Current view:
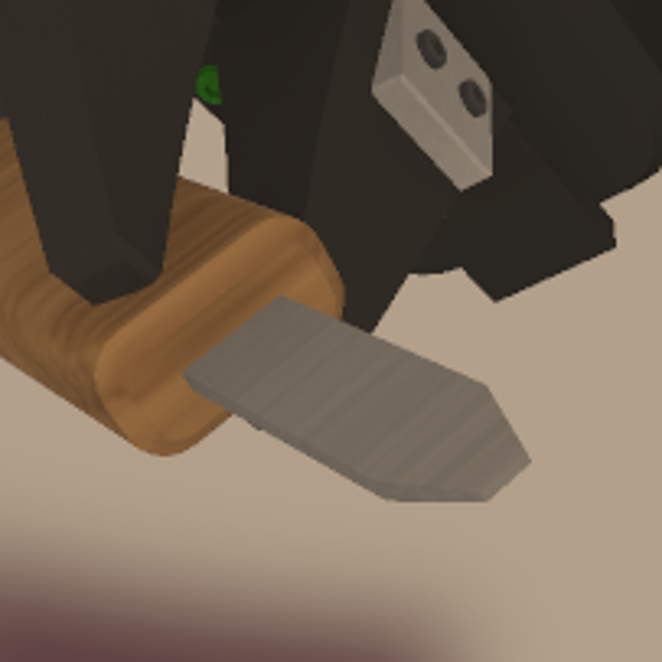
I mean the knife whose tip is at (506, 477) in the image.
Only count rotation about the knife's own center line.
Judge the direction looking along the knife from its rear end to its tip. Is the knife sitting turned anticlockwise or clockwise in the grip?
Anticlockwise
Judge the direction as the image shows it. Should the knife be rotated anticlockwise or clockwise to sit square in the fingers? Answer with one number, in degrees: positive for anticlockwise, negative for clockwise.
17
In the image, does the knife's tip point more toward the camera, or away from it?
Toward
